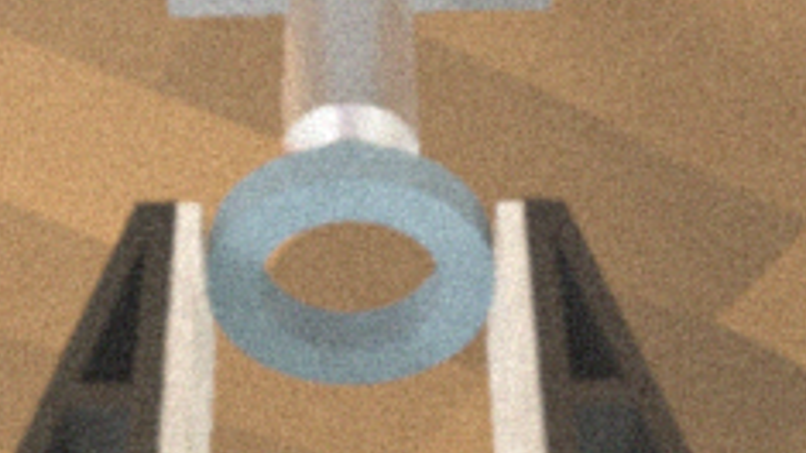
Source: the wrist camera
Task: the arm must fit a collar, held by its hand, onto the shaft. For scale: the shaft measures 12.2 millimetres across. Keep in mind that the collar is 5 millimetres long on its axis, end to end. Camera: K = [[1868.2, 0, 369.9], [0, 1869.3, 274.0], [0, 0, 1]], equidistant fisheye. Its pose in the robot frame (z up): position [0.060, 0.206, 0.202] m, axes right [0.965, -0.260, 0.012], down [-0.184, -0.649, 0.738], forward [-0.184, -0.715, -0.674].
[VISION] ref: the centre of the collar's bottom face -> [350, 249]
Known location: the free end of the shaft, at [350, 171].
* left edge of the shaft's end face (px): [303, 171]
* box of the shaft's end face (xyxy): [303, 137, 396, 204]
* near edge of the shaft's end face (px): [350, 137]
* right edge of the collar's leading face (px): [492, 247]
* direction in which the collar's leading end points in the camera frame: [-0.02, -0.70, 0.71]
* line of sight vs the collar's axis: 44°
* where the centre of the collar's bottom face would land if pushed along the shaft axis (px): [349, 151]
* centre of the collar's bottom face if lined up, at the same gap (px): [351, 269]
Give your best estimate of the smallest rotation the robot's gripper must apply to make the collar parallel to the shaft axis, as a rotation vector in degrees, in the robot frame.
[3, -1, 0]
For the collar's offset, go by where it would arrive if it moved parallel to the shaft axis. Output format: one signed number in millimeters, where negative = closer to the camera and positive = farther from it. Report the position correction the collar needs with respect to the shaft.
2
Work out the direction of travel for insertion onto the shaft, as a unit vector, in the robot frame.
[0.00, 0.00, -1.00]
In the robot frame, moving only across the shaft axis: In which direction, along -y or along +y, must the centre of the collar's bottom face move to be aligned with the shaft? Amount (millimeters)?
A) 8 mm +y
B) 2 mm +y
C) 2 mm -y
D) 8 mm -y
C
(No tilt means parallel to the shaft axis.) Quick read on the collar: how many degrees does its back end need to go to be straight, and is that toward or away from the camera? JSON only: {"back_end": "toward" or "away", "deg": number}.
{"back_end": "away", "deg": 3}
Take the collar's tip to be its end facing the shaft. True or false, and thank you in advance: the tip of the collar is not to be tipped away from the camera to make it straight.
True
